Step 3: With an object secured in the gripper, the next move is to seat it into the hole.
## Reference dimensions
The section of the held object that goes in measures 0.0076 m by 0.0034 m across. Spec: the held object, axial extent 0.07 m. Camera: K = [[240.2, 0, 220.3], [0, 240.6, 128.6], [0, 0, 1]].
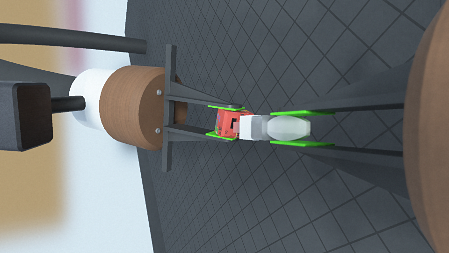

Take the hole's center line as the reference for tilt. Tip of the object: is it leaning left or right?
Left.

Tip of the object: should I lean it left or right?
Right.

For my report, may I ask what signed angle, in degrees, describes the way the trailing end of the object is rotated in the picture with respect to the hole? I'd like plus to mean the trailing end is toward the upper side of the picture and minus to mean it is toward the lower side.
+15.7°

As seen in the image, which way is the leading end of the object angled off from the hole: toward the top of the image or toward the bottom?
bottom

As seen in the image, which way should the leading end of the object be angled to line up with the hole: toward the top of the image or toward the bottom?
top

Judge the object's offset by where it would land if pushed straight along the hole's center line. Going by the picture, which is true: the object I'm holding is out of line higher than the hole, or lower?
lower

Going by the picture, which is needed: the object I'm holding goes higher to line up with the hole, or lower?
higher
